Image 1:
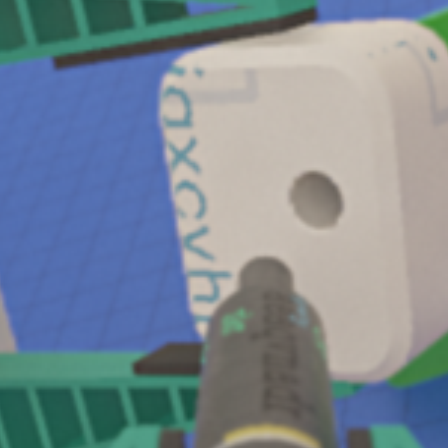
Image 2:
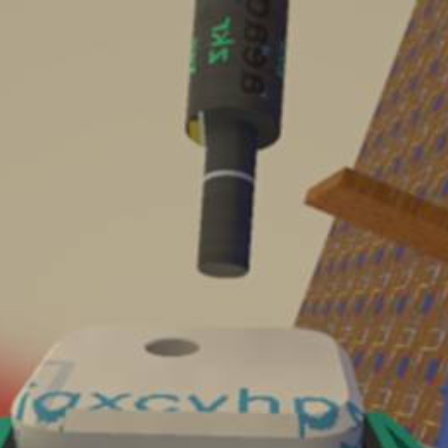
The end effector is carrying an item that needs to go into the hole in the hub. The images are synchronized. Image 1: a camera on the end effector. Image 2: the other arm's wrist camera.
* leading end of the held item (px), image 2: (222, 271)

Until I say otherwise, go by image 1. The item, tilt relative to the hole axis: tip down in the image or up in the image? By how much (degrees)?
up, 16 deg

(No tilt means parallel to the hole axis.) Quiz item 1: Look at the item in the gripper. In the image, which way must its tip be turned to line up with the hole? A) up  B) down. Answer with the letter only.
B
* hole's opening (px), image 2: (172, 346)
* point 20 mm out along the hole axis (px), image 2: (168, 179)
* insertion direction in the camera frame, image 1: [0.50, -0.40, 0.77]
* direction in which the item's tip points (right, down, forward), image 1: [-0.03, -0.44, 0.90]

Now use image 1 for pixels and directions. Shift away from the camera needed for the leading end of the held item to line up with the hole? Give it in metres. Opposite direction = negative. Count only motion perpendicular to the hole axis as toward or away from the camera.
-0.004

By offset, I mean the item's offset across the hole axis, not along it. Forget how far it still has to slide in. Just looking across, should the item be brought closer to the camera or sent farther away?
closer
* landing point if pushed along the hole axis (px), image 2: (222, 350)
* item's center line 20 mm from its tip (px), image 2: (234, 108)
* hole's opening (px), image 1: (315, 201)
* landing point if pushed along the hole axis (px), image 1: (311, 255)
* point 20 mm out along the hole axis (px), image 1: (213, 254)

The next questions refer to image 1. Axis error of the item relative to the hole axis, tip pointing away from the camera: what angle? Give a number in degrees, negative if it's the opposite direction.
28
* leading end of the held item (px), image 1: (265, 282)

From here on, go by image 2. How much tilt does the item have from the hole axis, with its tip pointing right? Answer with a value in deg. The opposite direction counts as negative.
-5

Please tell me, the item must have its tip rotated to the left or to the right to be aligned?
To the right.
